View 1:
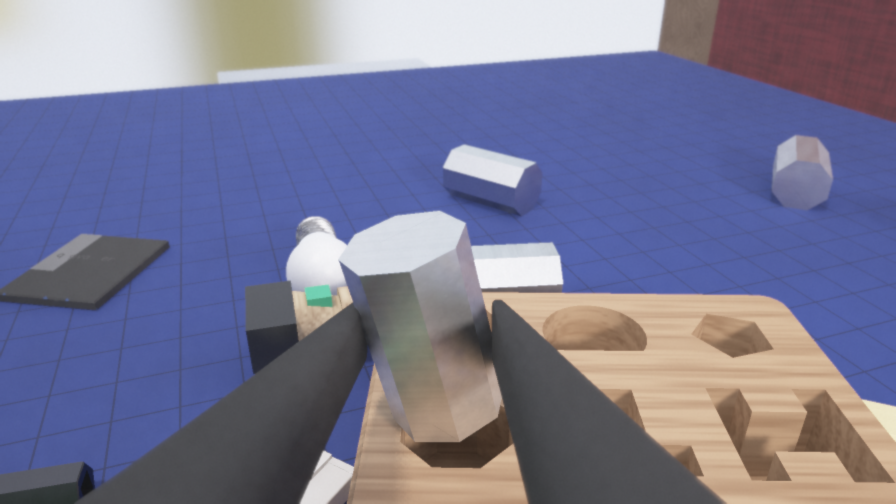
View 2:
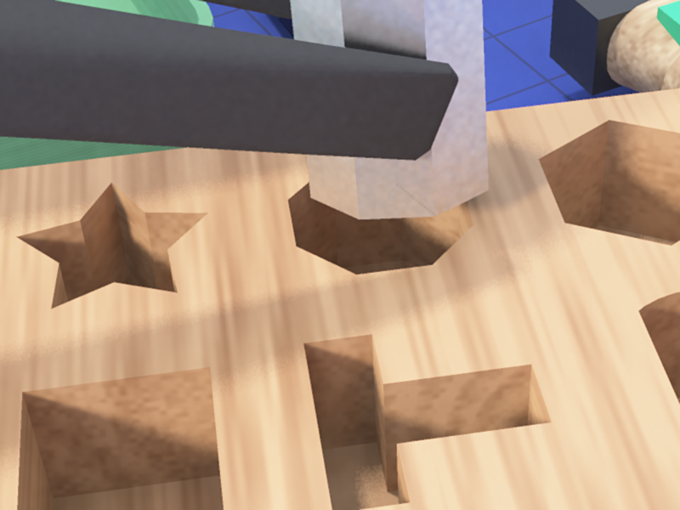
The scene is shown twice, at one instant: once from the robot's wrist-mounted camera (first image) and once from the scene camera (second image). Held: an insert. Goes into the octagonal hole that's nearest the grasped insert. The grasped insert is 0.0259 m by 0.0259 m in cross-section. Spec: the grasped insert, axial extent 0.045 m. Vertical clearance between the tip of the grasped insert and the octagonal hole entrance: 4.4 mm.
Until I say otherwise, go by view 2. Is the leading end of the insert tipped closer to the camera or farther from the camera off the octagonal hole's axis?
closer

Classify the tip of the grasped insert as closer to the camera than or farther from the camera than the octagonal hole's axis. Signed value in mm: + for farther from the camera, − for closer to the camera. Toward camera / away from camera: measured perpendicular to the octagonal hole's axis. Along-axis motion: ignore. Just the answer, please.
2.5

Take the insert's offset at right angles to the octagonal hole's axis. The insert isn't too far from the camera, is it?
Yes, it is.

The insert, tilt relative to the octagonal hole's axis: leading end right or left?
right

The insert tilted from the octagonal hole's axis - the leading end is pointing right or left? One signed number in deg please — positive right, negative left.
2

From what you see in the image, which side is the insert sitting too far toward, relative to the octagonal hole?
The right

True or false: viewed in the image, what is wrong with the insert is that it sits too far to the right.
True

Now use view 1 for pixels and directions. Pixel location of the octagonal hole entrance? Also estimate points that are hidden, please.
(456, 426)

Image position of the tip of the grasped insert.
(449, 402)

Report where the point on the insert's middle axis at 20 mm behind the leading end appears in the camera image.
(429, 336)

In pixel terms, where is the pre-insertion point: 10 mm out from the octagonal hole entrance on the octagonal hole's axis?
(457, 393)

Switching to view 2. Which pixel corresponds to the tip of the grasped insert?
(400, 177)

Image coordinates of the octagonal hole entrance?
(379, 211)

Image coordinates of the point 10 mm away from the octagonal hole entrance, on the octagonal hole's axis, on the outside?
(377, 158)

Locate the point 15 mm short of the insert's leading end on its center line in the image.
(393, 83)

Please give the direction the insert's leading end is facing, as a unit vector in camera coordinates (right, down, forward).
[0.08, 0.87, 0.48]

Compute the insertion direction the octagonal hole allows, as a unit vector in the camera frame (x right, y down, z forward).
[0.05, 0.75, 0.66]

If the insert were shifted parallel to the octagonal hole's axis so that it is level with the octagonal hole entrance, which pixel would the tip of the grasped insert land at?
(400, 200)

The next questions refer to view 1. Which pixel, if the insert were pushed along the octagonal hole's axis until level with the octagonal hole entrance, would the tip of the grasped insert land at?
(449, 415)
